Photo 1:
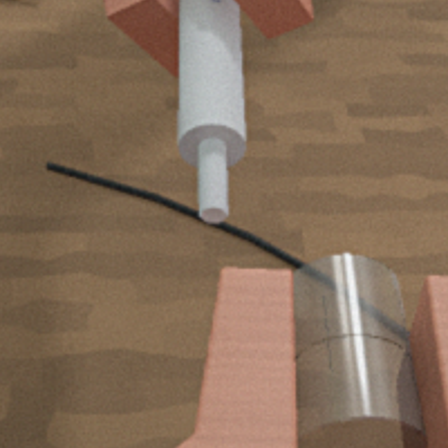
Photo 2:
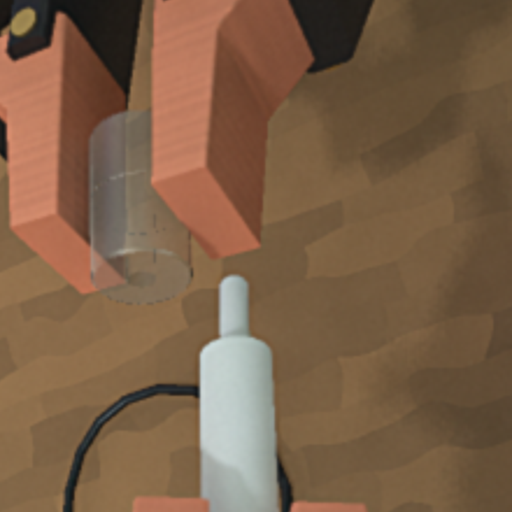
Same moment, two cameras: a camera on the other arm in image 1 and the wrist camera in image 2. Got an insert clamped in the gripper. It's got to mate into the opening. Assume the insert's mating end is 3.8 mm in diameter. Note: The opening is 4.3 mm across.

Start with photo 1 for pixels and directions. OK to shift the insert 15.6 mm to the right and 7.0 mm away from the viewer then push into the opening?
No. Tilt the insert's rear end 8° away from the viewer, pivoting on its tip. Then make that move, and slide it straight in.
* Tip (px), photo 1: (213, 215)
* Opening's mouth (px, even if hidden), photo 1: (339, 293)
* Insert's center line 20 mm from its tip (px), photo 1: (211, 104)
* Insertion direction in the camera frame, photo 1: [0.02, 0.75, -0.66]
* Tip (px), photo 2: (233, 283)
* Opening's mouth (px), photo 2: (141, 279)
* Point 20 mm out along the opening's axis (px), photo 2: (145, 402)
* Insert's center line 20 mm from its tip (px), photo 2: (237, 412)
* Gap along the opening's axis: 8.5 mm
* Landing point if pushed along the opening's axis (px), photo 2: (230, 228)
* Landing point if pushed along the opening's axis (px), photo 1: (213, 263)
